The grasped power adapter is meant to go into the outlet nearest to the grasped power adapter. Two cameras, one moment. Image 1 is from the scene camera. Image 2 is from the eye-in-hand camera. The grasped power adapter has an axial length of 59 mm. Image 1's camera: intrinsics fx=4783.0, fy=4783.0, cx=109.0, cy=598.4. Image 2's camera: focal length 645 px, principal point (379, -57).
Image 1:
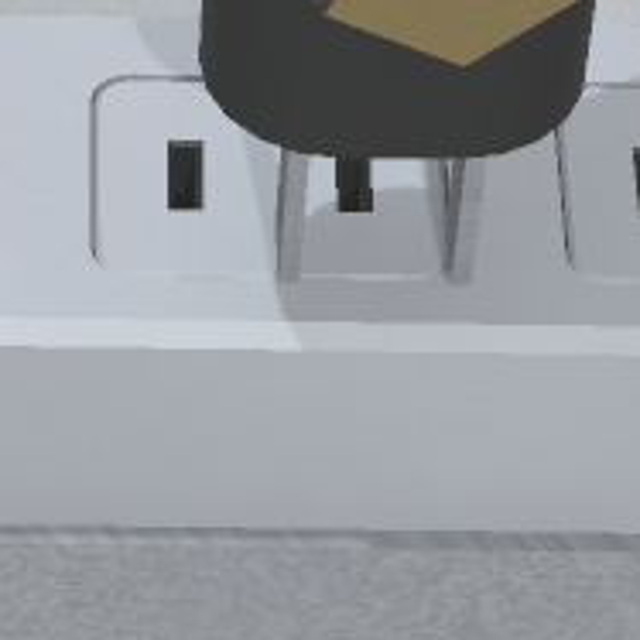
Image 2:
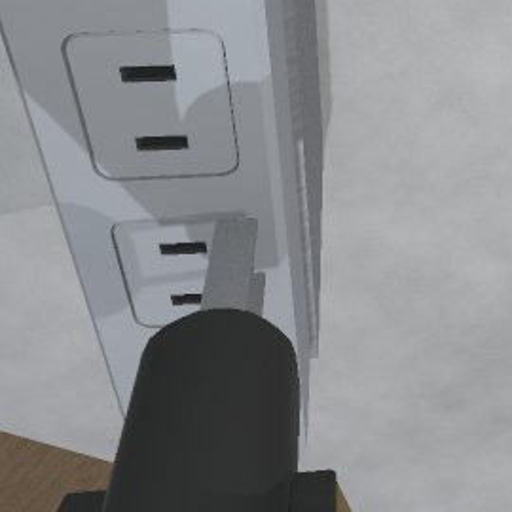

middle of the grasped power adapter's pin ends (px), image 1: (372, 257)
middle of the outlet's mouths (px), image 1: (269, 176)
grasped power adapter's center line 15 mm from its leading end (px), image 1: (387, 111)
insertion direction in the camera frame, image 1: [-0.02, 0.65, 0.76]
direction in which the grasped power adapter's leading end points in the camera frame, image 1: [-0.03, 0.64, 0.77]
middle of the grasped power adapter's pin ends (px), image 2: (242, 248)
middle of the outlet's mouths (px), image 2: (188, 274)
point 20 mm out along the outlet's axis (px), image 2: (159, 404)
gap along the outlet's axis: 1.4 mm
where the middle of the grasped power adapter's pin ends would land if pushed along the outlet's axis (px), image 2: (243, 241)
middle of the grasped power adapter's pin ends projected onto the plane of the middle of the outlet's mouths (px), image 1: (371, 270)
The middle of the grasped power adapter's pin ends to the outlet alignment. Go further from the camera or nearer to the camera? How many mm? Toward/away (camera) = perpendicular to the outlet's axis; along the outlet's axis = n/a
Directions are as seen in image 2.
further, 9.4 mm
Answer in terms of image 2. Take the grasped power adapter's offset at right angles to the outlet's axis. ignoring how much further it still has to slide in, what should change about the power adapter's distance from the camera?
make it farther
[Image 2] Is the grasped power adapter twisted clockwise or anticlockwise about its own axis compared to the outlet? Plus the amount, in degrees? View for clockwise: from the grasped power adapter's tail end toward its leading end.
anticlockwise, 0.9°
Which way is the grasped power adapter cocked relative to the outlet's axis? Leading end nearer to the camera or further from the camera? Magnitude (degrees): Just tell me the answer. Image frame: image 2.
further, 0.3°
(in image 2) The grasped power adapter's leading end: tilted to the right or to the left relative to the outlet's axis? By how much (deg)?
left, 0.5°
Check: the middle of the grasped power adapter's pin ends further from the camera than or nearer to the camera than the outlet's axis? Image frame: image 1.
nearer
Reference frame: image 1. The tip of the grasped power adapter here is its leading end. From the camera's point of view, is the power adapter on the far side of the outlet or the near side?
The near side
